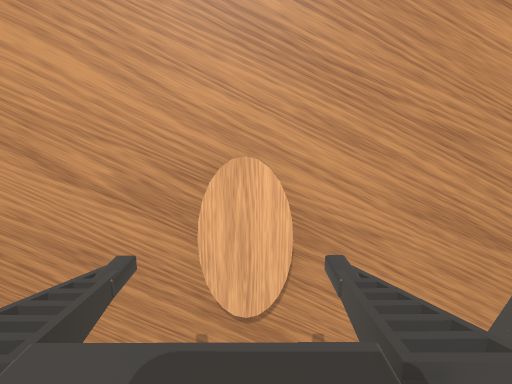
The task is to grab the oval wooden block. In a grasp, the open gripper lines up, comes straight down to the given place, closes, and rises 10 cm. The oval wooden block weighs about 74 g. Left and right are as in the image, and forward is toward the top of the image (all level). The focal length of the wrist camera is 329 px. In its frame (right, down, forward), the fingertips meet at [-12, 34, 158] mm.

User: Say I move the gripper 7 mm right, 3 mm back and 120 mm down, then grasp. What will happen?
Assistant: It's held firmly, and lifts cleanly.
